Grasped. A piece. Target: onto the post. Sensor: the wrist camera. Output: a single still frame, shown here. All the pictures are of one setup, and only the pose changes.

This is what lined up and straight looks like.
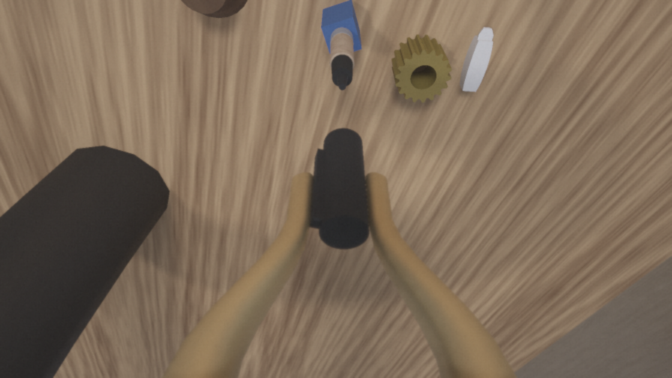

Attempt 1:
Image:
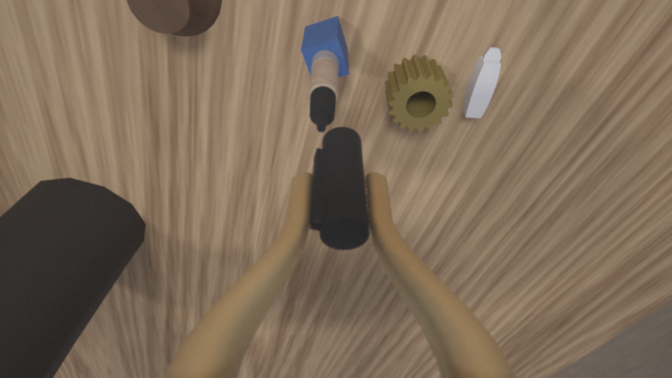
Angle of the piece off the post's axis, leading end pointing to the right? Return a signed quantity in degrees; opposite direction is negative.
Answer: -1
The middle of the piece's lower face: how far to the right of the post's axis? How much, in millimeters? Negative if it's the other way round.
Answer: 6.9
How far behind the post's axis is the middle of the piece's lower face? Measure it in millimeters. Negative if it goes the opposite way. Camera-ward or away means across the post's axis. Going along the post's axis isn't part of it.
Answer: 2.0
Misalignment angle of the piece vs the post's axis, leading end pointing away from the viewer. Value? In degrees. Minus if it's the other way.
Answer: -2
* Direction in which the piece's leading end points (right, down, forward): [-0.01, -0.70, 0.71]

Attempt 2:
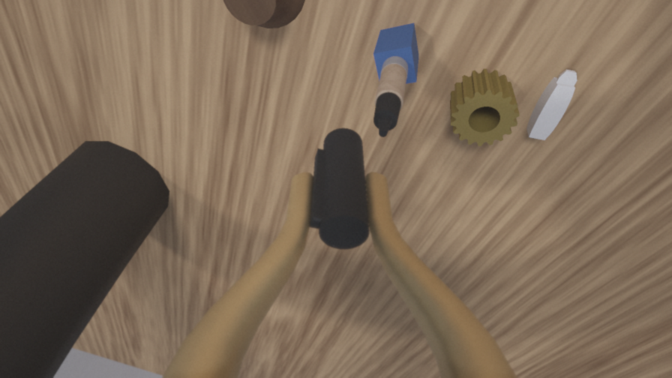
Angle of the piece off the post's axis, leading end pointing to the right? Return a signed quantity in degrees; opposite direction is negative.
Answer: -10
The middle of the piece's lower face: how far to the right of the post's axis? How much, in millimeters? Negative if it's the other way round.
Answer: -12.2
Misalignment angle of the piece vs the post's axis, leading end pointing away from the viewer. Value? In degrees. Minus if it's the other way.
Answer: 2
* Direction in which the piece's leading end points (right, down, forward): [0.00, -0.68, 0.74]

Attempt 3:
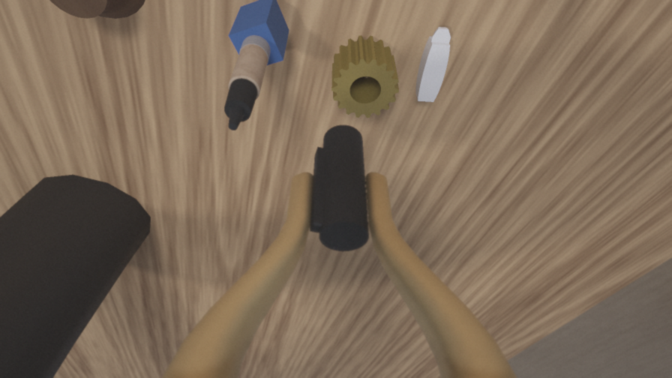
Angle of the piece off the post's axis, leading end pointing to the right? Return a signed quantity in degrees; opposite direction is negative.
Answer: 0
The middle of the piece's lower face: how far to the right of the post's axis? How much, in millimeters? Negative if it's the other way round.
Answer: 34.9
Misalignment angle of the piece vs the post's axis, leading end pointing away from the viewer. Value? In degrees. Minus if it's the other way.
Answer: 0
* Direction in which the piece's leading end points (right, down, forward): [0.00, -0.74, 0.68]

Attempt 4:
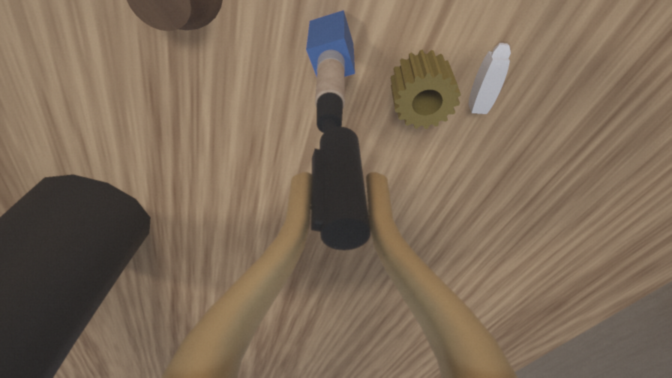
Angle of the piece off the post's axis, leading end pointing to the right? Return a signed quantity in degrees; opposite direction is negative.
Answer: -2
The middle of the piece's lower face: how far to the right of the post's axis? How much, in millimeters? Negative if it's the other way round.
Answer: 3.4
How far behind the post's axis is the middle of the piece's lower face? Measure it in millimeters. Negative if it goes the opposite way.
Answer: 0.1
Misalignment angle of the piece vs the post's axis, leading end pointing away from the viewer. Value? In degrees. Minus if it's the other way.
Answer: 2
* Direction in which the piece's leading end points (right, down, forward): [-0.04, -0.70, 0.71]

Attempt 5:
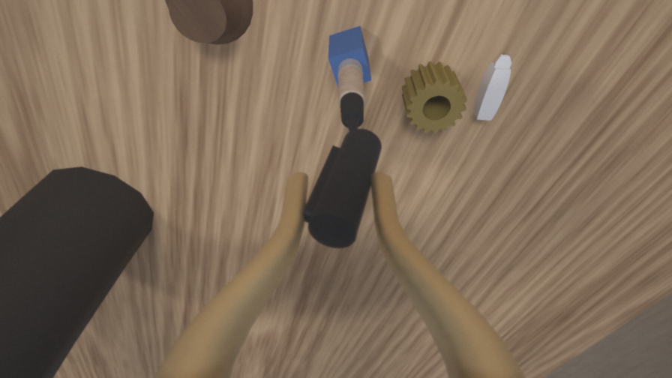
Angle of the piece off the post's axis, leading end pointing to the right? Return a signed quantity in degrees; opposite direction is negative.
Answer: 14
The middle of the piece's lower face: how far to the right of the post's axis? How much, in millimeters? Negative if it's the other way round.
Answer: 2.9
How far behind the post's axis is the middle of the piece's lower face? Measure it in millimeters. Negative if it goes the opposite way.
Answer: -5.3
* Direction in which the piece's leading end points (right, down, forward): [0.24, -0.66, 0.71]

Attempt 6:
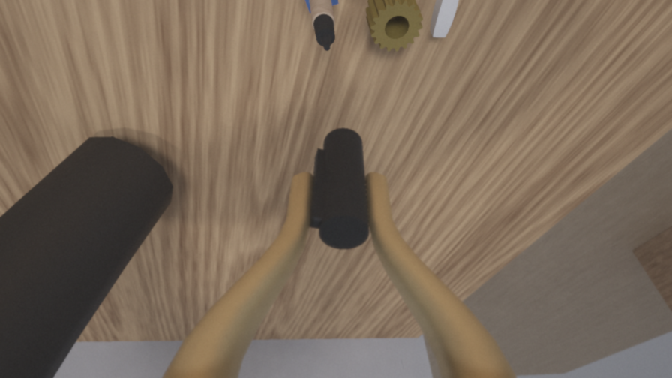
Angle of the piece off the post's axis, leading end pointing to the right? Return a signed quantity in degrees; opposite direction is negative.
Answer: 5
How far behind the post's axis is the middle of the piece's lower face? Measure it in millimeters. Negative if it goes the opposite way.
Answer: -4.7
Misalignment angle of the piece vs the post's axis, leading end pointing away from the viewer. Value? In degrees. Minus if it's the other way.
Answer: 10
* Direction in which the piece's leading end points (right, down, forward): [0.00, -0.68, 0.74]

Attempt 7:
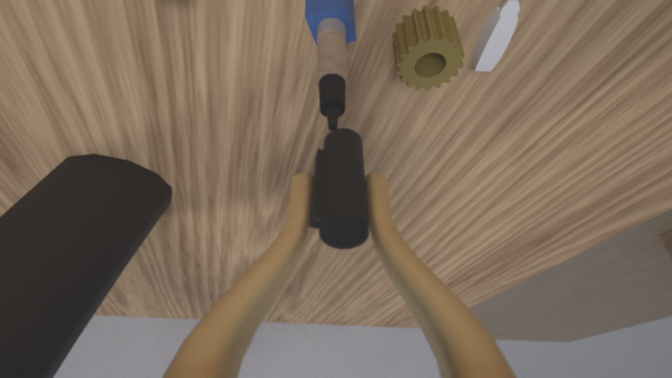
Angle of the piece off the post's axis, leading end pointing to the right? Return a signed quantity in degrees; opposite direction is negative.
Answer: 1
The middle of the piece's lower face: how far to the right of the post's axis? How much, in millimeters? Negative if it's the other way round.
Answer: 3.2
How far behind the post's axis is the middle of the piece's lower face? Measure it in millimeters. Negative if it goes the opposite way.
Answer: 1.8
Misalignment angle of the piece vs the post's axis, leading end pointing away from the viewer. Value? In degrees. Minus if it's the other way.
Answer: 16
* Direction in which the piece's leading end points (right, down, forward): [0.00, -0.68, 0.74]
